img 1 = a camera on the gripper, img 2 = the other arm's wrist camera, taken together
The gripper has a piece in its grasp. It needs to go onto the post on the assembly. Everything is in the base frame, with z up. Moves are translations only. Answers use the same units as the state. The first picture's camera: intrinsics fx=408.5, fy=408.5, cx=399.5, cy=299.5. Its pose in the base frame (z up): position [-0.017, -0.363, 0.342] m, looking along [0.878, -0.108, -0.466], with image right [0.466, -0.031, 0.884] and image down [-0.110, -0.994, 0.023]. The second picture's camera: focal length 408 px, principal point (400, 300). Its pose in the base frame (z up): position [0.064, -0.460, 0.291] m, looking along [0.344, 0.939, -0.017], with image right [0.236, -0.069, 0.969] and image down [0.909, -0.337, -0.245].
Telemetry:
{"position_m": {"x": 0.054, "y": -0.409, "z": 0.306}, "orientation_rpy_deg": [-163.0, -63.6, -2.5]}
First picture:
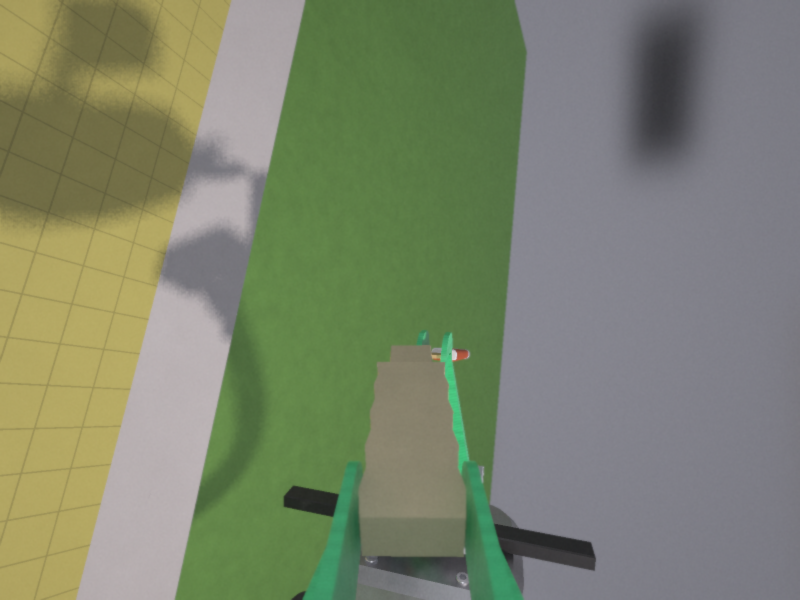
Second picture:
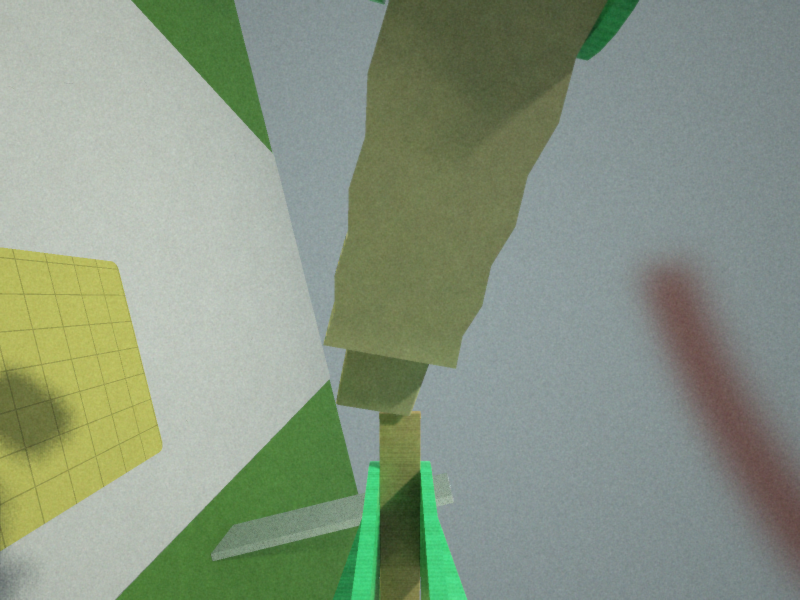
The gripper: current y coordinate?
-0.409 m
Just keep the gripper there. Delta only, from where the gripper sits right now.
{"x": 0.000, "y": 0.000, "z": 0.000}
